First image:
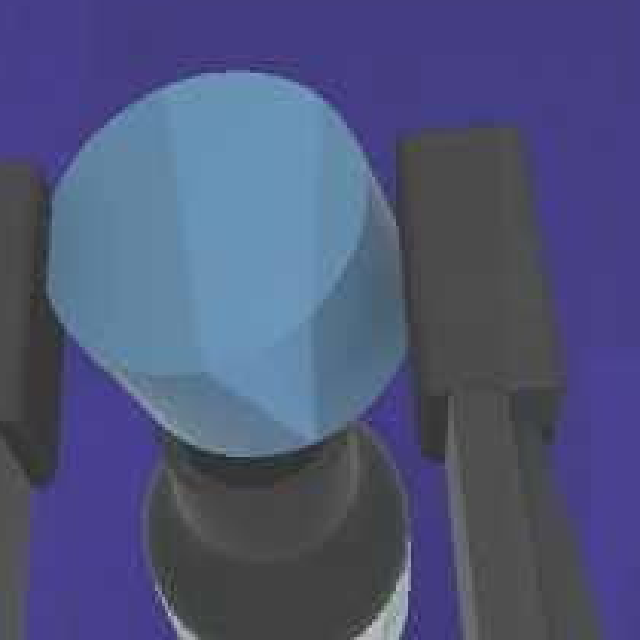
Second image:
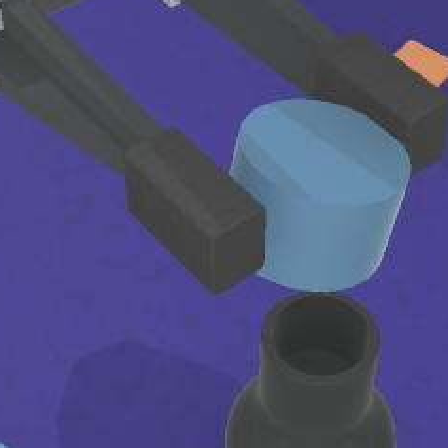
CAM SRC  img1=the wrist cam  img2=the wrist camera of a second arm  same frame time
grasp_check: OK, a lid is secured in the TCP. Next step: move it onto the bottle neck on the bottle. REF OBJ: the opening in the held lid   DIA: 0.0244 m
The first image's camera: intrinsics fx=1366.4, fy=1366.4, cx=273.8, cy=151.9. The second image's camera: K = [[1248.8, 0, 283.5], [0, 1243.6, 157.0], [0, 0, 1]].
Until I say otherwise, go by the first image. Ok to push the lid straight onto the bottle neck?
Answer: Not yet. Tilt the lid's tail end 14° to the right, pivoting on its lower end. Shift the lid 3.5 mm to the left and 3.7 mm further from the camera. Then push it straight on.
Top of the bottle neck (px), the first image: (252, 409)
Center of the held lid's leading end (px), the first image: (268, 310)
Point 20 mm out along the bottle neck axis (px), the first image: (235, 327)
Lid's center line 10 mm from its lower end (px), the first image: (233, 261)
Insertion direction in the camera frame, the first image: [0.07, 0.57, 0.82]
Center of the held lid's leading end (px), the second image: (301, 235)
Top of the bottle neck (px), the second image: (320, 334)
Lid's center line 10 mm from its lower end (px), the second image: (313, 190)
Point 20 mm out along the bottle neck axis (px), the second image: (327, 267)
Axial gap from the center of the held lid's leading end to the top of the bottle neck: 28.8 mm
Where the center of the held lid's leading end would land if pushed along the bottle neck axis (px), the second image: (293, 334)
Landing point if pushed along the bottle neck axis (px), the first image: (288, 433)
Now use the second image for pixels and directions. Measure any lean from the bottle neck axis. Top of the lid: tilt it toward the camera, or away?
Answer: Toward
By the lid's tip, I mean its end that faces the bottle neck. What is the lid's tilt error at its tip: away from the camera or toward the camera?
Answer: The tip is off by 10° toward the camera.
